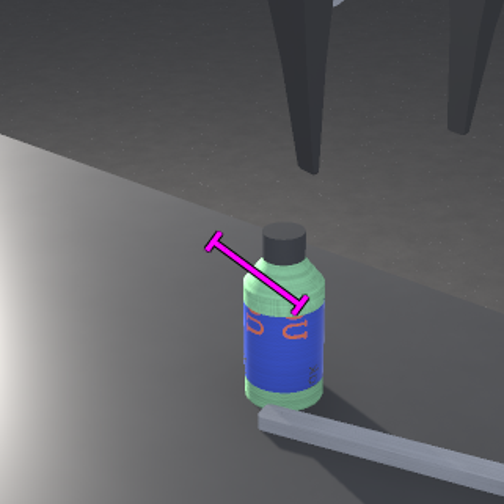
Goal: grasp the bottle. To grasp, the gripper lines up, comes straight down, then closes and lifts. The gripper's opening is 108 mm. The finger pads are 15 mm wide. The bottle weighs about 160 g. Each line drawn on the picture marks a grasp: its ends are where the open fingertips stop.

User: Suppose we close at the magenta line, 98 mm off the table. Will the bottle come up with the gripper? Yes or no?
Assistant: No
